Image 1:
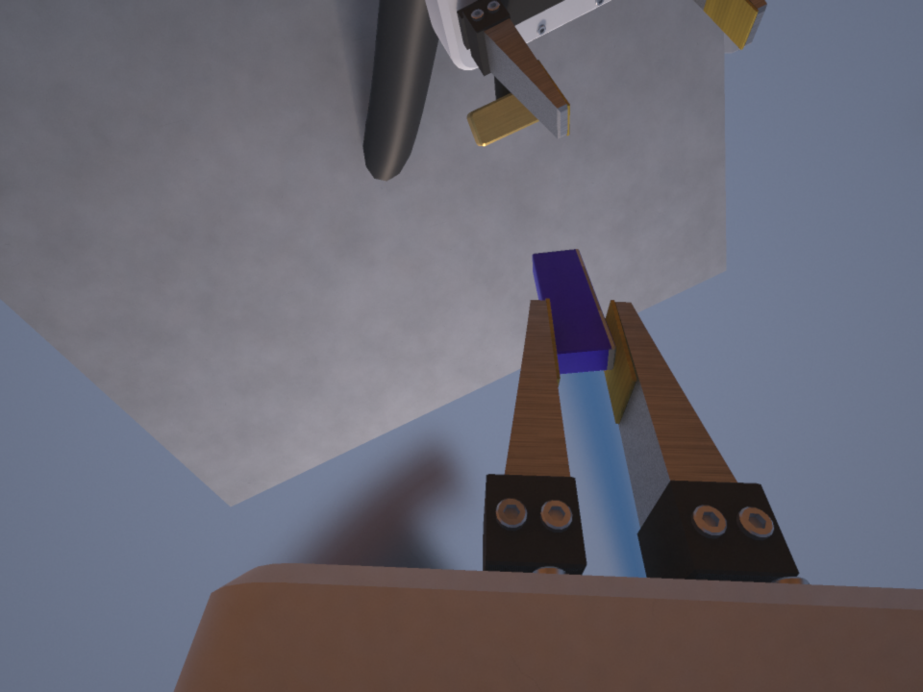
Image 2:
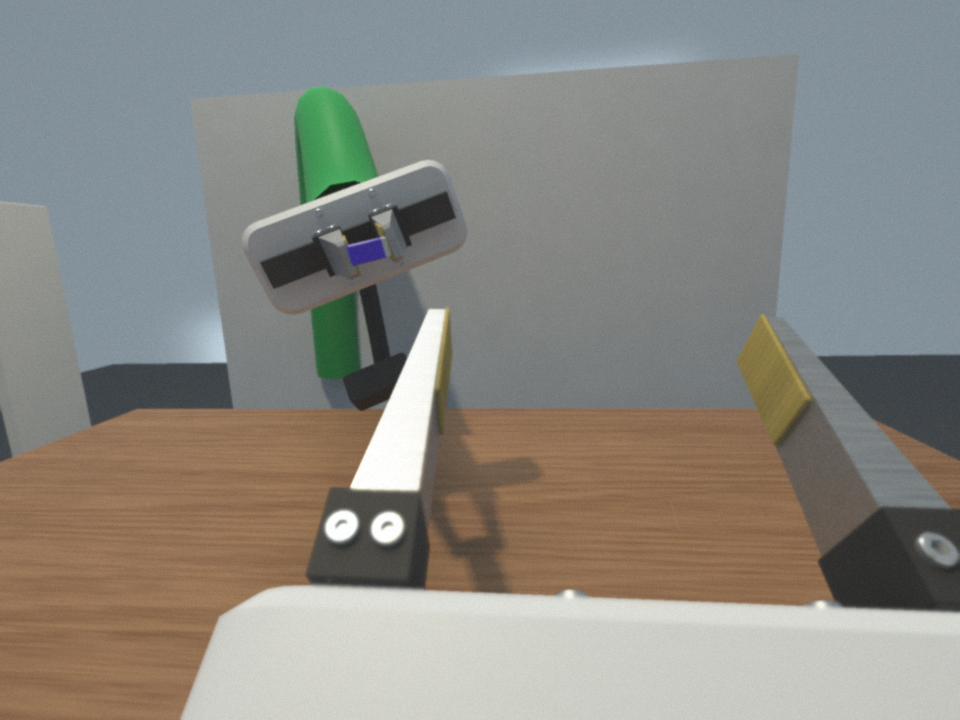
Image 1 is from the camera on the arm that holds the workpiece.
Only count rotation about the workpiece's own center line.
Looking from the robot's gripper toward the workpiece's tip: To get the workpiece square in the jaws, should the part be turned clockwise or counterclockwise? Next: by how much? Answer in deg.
7° clockwise
